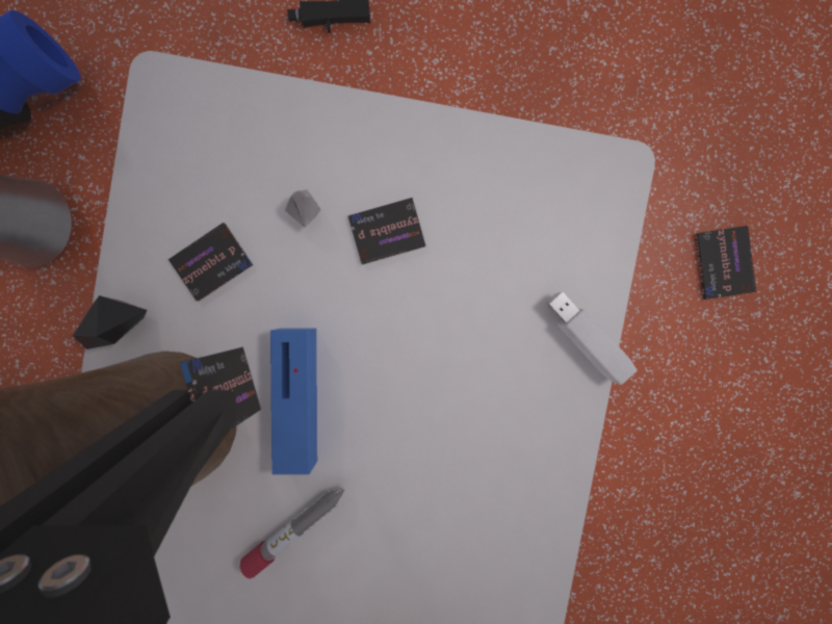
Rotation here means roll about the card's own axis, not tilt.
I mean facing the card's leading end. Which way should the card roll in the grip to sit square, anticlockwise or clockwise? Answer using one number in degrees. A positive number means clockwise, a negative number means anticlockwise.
-15

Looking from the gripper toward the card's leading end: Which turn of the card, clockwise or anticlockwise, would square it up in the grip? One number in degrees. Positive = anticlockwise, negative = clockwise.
-15

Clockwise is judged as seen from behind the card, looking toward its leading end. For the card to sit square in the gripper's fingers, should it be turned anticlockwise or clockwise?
clockwise
